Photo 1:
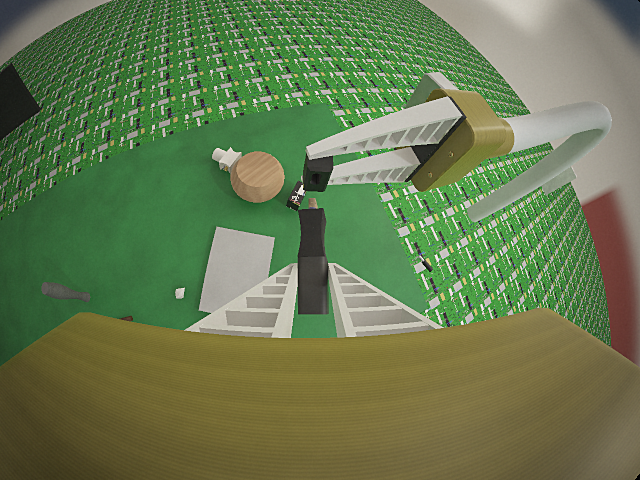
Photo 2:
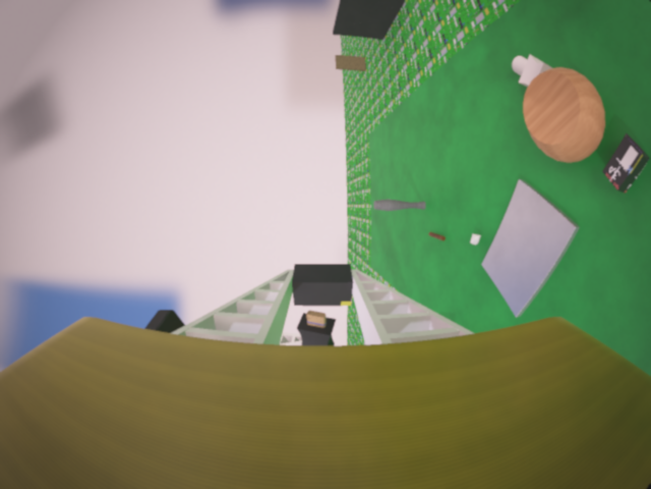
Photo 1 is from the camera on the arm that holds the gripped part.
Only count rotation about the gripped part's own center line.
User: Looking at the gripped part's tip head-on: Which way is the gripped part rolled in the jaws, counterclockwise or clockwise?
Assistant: Clockwise
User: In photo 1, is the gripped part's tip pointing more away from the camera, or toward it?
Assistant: Away
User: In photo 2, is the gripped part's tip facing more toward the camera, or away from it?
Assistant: Toward
